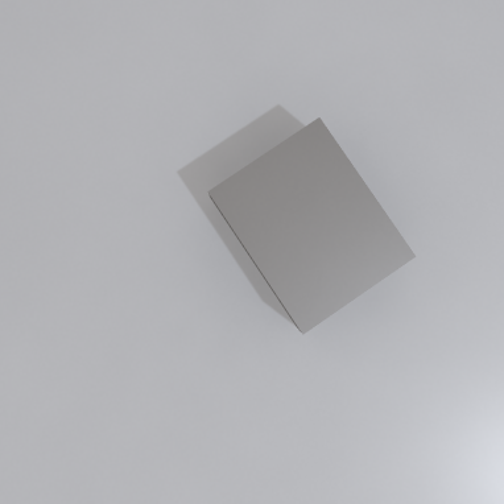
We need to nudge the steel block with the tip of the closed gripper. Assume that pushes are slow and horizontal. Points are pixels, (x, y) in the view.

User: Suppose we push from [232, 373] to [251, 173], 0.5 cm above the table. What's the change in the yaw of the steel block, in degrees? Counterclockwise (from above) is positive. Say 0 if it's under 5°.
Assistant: -32
